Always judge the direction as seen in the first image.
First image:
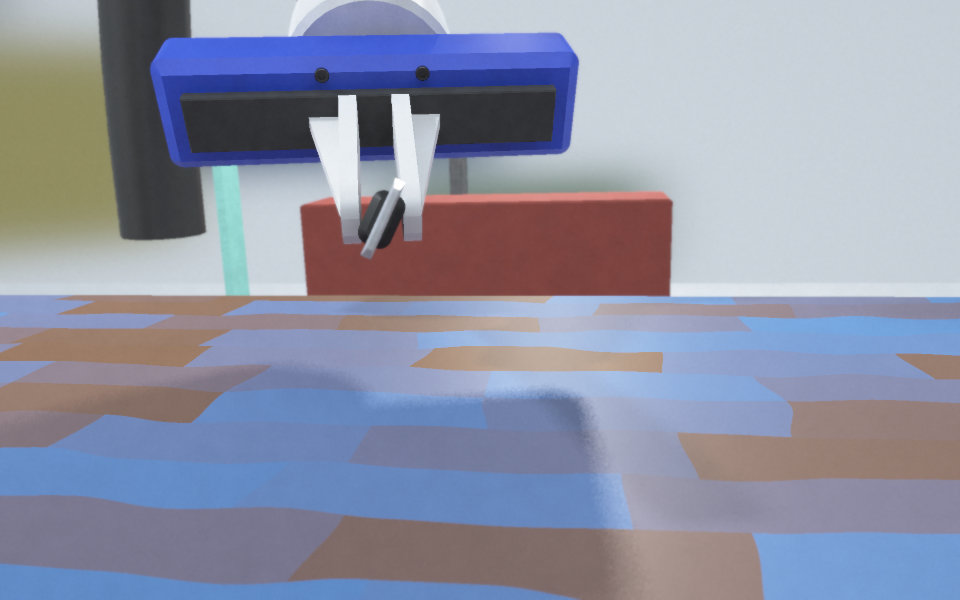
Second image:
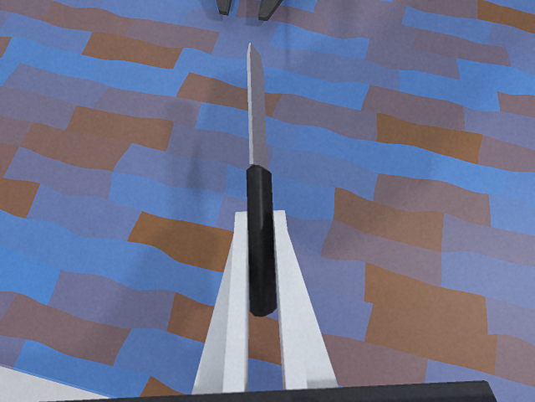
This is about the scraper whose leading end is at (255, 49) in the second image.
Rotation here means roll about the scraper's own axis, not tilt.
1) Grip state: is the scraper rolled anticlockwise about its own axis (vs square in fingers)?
no
